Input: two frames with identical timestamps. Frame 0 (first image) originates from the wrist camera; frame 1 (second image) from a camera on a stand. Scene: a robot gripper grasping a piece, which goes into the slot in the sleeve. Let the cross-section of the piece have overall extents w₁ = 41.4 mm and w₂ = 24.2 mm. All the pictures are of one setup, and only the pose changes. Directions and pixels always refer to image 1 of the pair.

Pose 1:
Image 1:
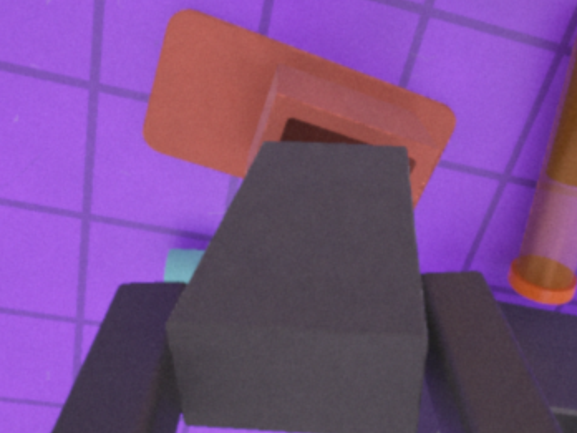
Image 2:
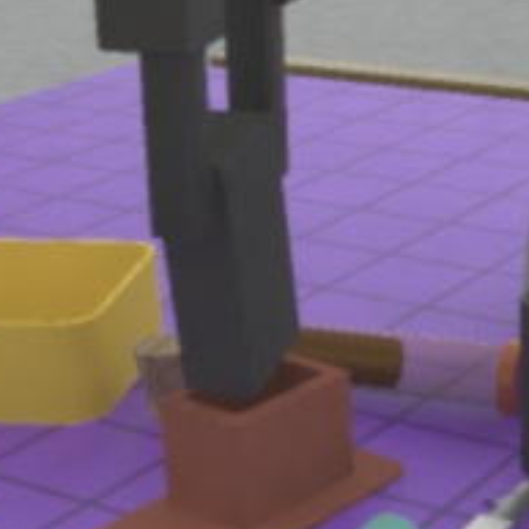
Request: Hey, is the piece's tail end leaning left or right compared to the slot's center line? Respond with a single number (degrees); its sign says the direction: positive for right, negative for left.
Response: -9
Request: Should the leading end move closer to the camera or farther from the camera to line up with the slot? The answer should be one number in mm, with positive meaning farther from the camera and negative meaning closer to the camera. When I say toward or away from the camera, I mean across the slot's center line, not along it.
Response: 2.4
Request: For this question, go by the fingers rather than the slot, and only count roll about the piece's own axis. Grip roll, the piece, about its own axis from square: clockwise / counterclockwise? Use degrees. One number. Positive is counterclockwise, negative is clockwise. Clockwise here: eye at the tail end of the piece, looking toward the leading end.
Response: 0
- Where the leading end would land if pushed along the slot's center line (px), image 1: [331, 169]
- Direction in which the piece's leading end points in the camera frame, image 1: [0.06, -0.47, 0.88]

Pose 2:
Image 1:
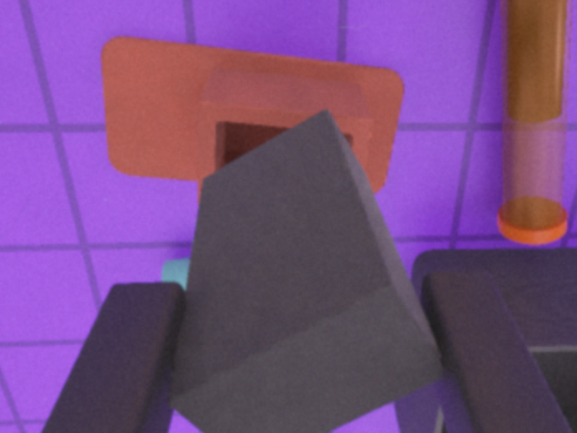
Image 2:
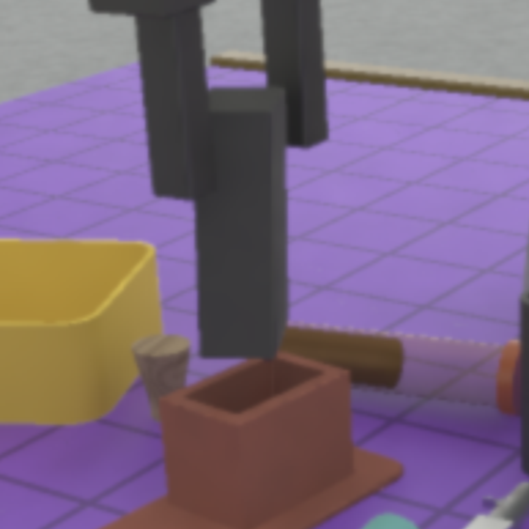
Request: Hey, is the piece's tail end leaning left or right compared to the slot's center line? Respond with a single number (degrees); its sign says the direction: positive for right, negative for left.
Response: 4
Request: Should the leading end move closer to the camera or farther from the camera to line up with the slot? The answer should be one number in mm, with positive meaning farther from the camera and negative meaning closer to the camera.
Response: 3.4
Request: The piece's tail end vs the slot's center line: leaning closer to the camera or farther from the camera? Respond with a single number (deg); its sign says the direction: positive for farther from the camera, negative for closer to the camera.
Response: 0
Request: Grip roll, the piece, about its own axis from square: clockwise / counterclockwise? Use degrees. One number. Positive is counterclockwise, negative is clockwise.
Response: 29
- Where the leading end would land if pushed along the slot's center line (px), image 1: [285, 154]
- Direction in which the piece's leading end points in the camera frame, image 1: [-0.15, -0.50, 0.85]
